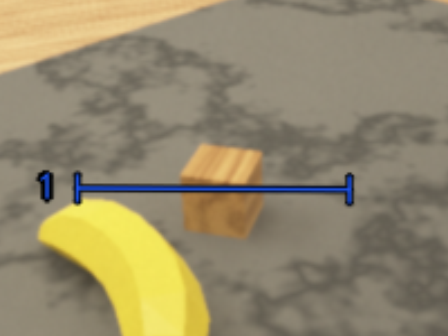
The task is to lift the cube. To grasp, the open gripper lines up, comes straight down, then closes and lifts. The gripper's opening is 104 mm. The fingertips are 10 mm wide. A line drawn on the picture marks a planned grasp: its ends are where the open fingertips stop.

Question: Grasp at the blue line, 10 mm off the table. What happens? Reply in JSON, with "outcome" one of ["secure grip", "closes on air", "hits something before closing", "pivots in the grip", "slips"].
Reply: {"outcome": "secure grip"}
